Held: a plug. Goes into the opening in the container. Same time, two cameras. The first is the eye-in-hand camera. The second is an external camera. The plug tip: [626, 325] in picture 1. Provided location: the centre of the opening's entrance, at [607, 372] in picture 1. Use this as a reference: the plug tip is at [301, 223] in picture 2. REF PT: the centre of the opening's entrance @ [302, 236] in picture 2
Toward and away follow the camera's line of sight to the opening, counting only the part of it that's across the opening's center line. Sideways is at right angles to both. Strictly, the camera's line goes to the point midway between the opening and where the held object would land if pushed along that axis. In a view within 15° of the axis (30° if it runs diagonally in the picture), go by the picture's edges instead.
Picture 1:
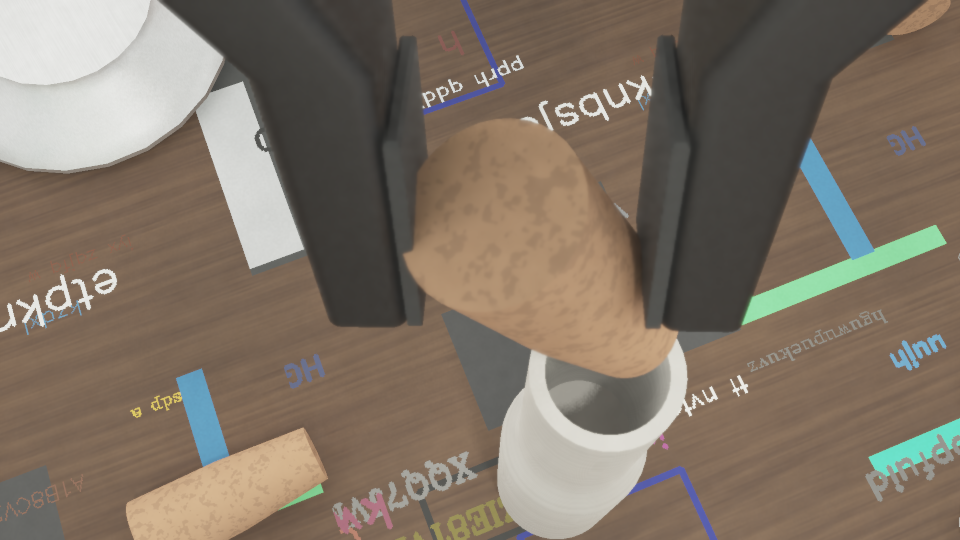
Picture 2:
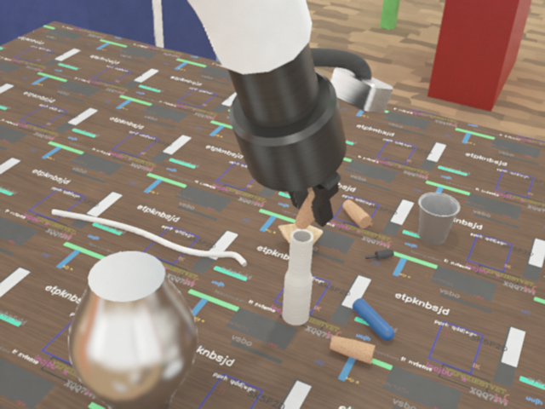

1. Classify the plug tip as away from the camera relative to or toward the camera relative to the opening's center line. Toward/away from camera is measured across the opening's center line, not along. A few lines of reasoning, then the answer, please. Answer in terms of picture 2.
Picture 2: lower end at [301, 223], opening at [302, 236]
Picture 1: lower end at [626, 325], opening at [607, 372]
Let g be the gap along the axis, d the offset away from picture 2's camera, and s the offset to the right in picture 2
s ≈ -1.8 mm
In picture 2 it looks 11.3 mm out along the axis: 0.79 g + 0.62 d = 11.3
In picture 1 it looks -0.5 mm across the axis (right is positive): 0.94 d - 0.33 s = -0.5
Solving: g = 15.2 mm, d = -1.2 mm
=> Toward

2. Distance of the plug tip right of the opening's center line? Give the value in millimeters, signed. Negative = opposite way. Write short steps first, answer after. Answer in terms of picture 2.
Lower end at [301, 223], opening at [302, 236]
Gap along the axis ≈ 15.2 mm
Pushed straight in, it lands at [300, 236]
Its miss has a component of 2.0 px left
Scale that way ≈ 1.06 px/mm
Offset = 2.0 / 1.06 = 1.9 mm
=> -1.9

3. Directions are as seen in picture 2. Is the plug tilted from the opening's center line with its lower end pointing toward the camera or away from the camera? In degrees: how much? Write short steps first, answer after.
Lower end at [301, 223]
20 mm back along its center line: [309, 211]
If it were straight, that would be at [302, 206]
The difference has a component of 3.4 px toward the camera
At about 0.64 px/mm, that's 3.4 / 0.64 = 5.3 mm
Its top leans asin(5.3 / 20) = 15° that way, so its lower end points away from the camera
=> Away, 15 degrees
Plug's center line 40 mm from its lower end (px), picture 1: [495, 216]
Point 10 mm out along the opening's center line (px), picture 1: [617, 353]
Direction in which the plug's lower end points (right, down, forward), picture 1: [0.41, 0.29, 0.86]
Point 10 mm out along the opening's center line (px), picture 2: [302, 227]
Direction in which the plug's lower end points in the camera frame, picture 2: [-0.33, 0.56, 0.76]
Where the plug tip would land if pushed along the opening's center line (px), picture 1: [611, 357]

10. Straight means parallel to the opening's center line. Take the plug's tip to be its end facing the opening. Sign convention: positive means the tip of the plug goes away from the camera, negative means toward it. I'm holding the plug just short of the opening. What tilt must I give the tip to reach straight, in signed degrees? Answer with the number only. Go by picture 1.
-13

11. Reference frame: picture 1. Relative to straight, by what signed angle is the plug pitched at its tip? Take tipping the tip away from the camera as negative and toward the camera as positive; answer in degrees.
-13°
